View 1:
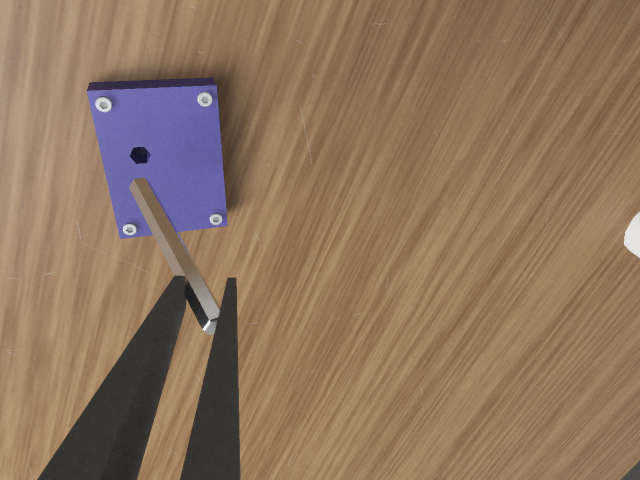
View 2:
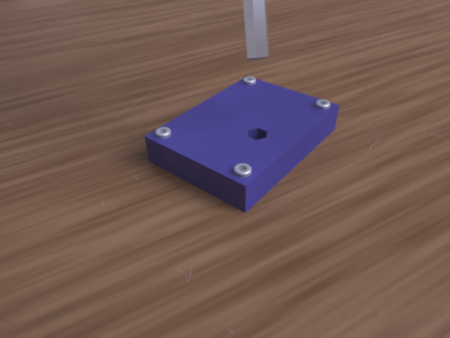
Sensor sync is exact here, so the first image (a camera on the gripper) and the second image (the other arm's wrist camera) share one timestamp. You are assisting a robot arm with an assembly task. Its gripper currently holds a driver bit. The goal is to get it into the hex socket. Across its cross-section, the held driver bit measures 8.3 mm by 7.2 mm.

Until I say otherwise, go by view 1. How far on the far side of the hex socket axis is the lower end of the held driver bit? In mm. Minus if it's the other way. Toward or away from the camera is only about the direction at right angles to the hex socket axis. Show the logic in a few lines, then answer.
View 1: tip at [139, 185], hex socket at [140, 155]
View 2: tip at [258, 58], hex socket at [257, 133]
Let g be the gap along the axis, d the offset away from view 1's camera, and s the offset to the right in view 1
s ≈ -0.2 mm
In view 1 it looks 11.4 mm out along the axis: 0.38 g + 0.92 d = 11.4
In view 2 it looks 26.7 mm out along the axis: 0.84 g + 0.39 d + 0.37 s = 26.7
Solving: g = 32.3 mm, d = -1.0 mm
So: -1.0
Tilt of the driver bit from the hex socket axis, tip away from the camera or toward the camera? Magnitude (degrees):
Toward, 9°
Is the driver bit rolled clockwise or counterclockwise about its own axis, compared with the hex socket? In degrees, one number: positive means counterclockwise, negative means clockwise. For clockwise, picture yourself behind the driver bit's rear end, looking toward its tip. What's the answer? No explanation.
-4
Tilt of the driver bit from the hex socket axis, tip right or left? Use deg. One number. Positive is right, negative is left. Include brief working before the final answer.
Tip at [139, 185]
50 mm back along its center line: [185, 270]
If it were straight, that would be at [138, 256]
The difference has a component of 48.1 px right
At about 3.3 px/mm, that's 48.1 / 3.3 = 14.6 mm
Its rear end leans asin(14.6 / 50) = 17° that way, so its tip points left
So: -17
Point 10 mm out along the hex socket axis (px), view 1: [140, 164]
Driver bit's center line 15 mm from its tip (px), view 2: [255, 13]
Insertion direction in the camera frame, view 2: [0.02, 0.78, 0.62]
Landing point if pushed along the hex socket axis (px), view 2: [255, 134]
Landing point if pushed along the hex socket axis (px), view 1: [139, 153]
